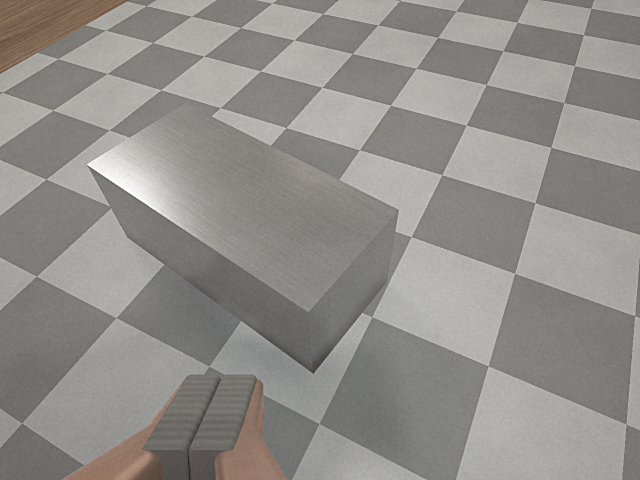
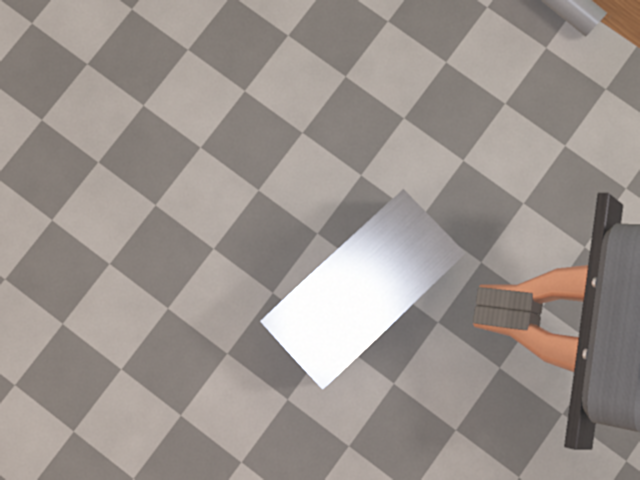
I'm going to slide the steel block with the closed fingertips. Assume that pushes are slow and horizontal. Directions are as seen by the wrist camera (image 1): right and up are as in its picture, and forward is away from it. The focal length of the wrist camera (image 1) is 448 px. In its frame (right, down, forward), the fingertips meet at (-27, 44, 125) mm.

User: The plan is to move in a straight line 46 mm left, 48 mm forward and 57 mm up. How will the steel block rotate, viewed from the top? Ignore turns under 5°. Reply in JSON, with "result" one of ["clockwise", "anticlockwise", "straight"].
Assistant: {"result": "clockwise"}

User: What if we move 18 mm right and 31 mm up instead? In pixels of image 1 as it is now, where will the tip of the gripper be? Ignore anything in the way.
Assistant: (285, 286)
